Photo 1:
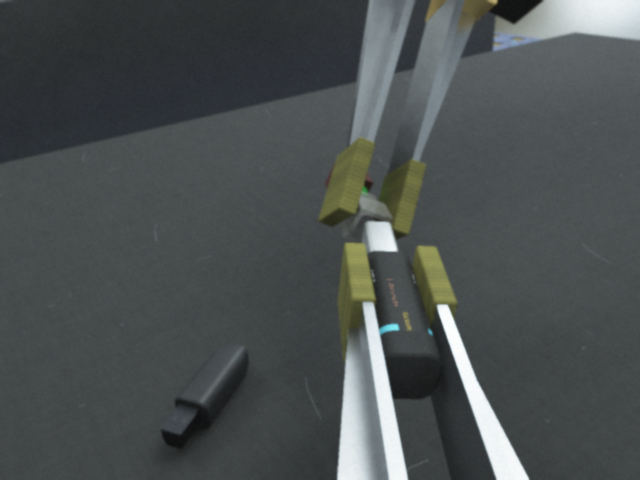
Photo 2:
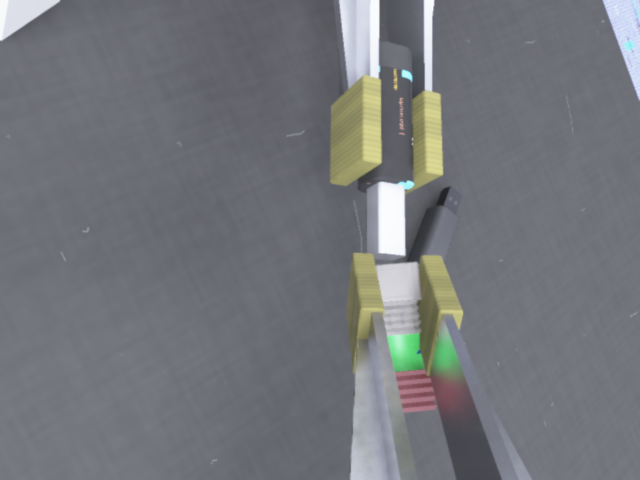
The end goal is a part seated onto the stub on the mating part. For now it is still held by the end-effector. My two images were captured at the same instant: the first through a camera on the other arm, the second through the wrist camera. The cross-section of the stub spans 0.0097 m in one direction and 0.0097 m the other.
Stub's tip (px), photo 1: [376, 233]
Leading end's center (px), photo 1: [369, 229]
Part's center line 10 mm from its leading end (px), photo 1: [363, 216]
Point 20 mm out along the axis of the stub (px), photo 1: [370, 206]
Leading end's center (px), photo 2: [391, 266]
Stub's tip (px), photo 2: [385, 256]
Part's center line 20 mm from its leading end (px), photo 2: [399, 330]
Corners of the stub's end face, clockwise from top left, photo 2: [364, 258], [380, 252], [407, 255], [391, 261]
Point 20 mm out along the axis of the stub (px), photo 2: [386, 320]
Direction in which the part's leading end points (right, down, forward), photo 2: [-0.09, -0.98, 0.18]
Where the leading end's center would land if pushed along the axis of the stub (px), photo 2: [391, 257]
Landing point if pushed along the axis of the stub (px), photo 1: [369, 233]
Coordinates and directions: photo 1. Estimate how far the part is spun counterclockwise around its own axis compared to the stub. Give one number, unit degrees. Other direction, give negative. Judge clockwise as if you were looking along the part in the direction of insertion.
20
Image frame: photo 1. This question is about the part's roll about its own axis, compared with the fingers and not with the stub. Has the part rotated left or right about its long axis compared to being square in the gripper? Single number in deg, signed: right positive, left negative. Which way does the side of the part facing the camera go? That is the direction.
0
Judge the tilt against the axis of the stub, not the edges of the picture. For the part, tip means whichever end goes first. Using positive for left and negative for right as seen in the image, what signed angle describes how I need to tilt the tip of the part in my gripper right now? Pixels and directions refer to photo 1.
7°
